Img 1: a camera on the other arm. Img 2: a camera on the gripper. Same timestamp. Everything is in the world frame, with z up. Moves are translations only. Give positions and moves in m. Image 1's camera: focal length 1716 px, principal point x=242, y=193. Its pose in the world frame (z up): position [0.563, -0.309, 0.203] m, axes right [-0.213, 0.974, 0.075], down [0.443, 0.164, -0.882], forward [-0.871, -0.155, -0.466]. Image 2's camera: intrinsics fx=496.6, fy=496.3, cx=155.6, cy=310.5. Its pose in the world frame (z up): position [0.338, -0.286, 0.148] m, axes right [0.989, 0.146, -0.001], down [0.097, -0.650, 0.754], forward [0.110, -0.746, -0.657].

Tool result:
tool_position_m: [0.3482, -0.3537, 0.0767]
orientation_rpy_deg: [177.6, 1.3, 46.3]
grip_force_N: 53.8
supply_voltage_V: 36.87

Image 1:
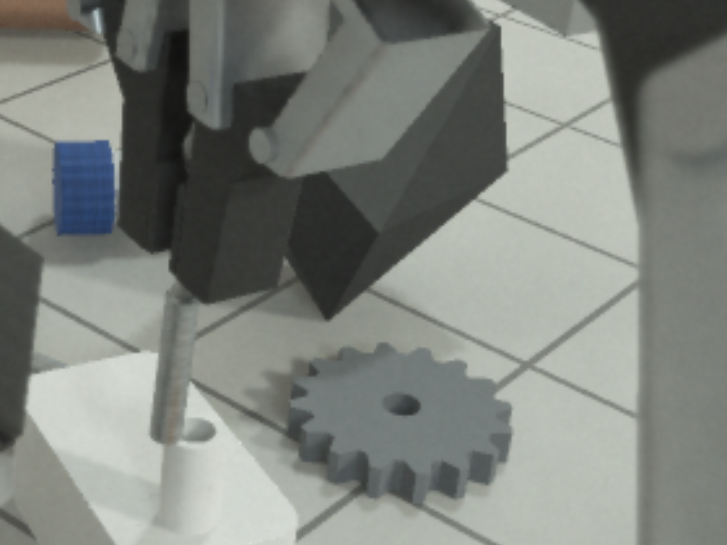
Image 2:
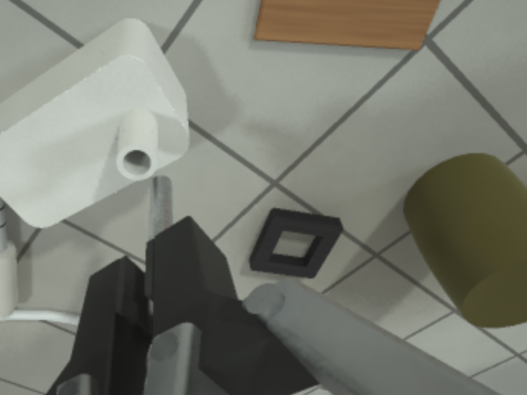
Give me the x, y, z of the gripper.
[0.3482, -0.3537, 0.0767]
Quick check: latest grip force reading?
53.8 N
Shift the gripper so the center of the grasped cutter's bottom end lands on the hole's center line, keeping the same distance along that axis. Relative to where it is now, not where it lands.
[-0.0064, 0.0033, 0.0000]
